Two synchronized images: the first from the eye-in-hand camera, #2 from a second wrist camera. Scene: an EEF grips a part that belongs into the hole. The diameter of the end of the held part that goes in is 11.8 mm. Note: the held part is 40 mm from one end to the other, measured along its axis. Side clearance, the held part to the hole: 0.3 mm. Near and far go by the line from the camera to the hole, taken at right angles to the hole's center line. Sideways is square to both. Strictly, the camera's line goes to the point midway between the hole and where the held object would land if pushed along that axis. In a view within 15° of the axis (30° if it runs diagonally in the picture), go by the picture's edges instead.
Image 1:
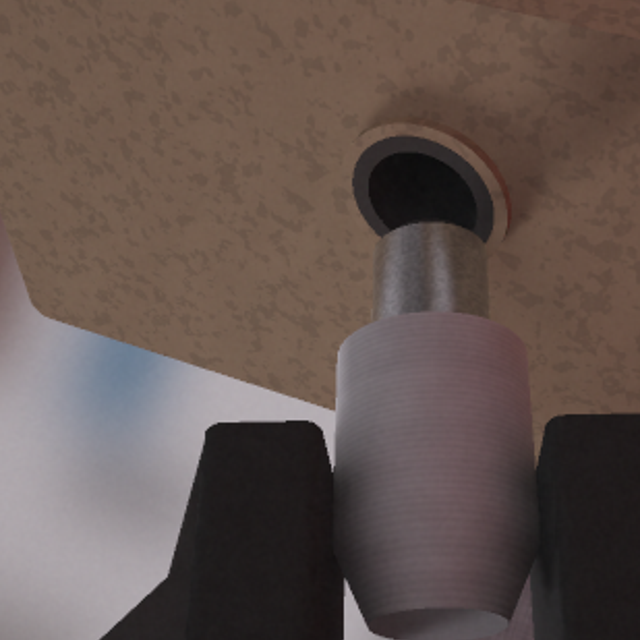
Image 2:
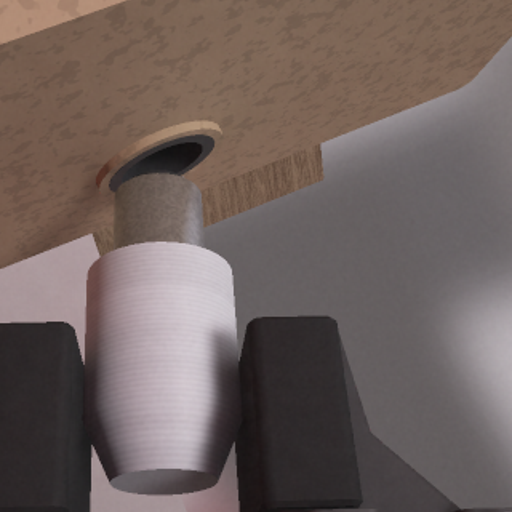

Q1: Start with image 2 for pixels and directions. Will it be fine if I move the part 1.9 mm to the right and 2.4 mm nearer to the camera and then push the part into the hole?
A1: Not yet. That move goes the wrong way. Tilt the part's rear end 18.6 deg to the right and 19.6 deg further from the camera, pivoting on its tip. Move the part 1.9 mm to the right and 2.4 mm further from the camera. Then guide it straight in.
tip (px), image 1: [429, 241]
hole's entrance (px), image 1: [422, 201]
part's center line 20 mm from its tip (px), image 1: [433, 416]
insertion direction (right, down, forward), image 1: [0.36, -0.66, 0.66]
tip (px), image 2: [157, 187]
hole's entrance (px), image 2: [162, 165]
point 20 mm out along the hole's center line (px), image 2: [220, 294]
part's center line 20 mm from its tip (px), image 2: [160, 321]
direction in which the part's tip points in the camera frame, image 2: [-0.02, -0.87, 0.49]
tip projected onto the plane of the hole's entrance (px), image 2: [147, 165]
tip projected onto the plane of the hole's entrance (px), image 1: [441, 222]
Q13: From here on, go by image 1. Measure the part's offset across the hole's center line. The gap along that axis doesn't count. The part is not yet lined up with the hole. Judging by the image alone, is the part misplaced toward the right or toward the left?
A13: Toward the right
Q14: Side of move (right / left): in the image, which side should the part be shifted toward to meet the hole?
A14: Left
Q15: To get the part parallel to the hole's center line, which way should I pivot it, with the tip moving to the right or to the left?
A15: right
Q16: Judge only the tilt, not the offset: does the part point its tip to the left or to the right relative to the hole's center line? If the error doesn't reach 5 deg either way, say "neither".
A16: left
